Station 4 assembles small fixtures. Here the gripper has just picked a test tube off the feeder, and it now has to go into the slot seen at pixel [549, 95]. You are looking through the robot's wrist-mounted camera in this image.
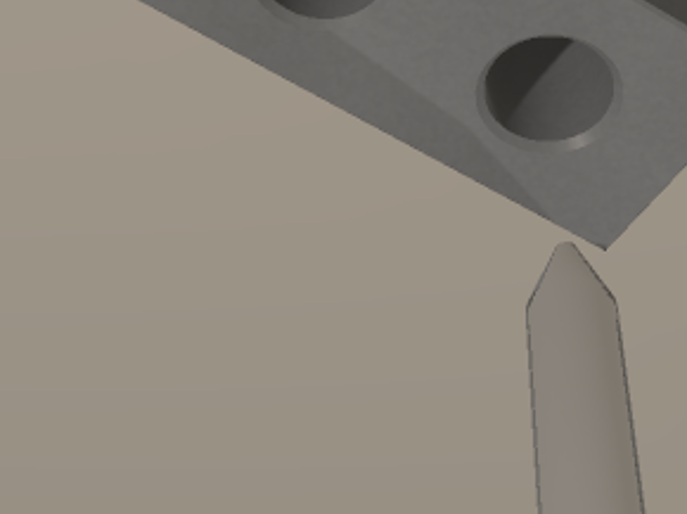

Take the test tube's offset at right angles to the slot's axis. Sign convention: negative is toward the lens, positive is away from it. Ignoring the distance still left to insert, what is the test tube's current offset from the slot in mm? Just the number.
18.2
